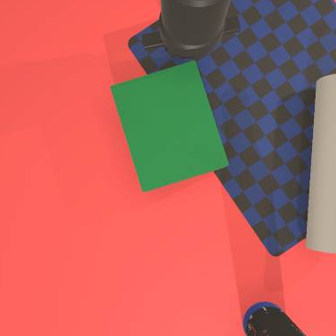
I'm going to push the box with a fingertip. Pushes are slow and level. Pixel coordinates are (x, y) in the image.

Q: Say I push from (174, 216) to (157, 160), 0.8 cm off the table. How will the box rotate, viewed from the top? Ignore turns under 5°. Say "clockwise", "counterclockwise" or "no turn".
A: clockwise

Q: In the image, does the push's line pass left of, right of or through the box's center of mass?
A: Left of it

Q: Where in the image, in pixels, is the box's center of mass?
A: (169, 129)

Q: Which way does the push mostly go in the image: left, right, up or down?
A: up
